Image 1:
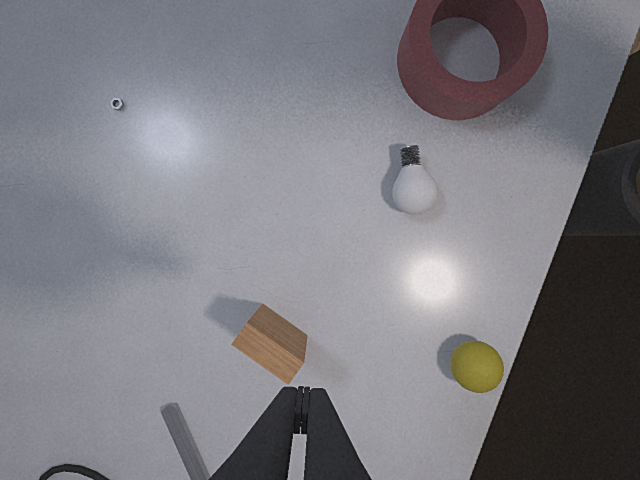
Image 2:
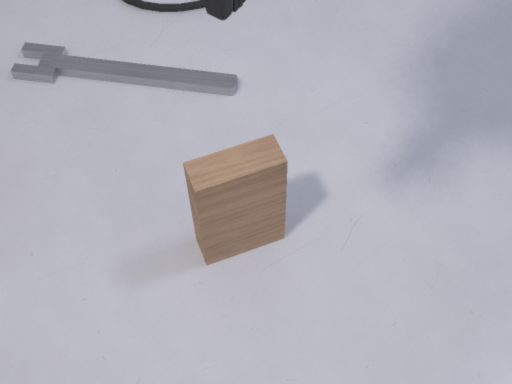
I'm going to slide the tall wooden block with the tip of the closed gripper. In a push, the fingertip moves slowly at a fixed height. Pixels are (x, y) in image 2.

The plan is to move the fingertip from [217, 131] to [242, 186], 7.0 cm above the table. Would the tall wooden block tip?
Yes
